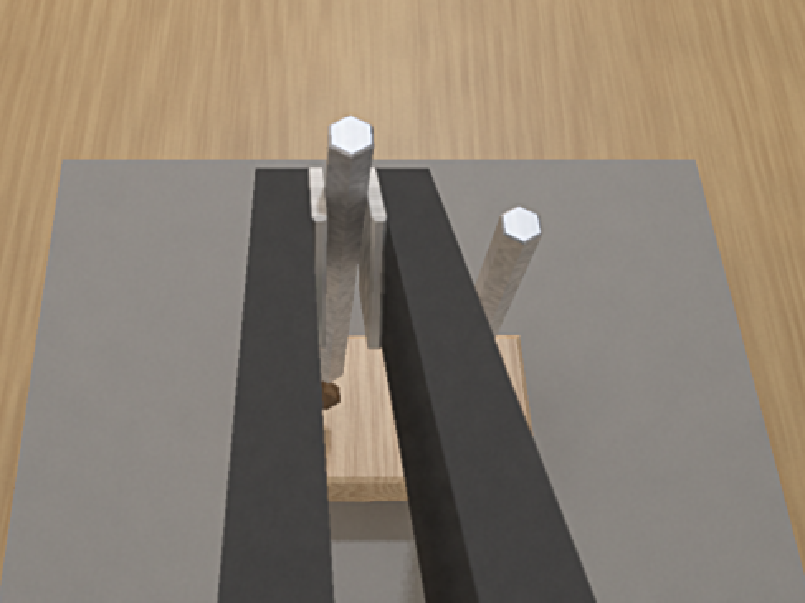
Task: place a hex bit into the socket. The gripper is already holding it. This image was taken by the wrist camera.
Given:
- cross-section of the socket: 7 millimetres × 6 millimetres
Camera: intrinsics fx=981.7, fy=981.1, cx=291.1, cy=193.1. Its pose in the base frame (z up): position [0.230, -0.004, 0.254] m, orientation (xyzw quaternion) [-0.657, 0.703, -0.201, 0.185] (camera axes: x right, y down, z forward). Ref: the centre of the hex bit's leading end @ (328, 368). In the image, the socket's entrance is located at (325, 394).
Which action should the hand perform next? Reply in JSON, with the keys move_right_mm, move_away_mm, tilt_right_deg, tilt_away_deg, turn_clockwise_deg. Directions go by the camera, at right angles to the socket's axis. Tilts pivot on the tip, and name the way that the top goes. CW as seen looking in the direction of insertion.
{"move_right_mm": 0.0, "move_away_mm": 0.0, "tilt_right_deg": 0, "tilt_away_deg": 0, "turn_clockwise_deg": 0}
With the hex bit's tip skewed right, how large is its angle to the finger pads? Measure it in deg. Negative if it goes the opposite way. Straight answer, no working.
0
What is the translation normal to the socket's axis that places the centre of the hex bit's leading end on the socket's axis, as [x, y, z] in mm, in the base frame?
[0.0, 0.0, 0.0]
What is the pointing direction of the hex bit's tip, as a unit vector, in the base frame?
[0.00, 0.00, -1.00]
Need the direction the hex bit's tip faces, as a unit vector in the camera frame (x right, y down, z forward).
[-0.01, 0.53, 0.85]
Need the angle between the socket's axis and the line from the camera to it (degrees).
20
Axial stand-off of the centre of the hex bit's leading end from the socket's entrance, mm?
14.8 mm
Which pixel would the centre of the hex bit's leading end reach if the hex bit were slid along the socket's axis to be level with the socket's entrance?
(325, 394)
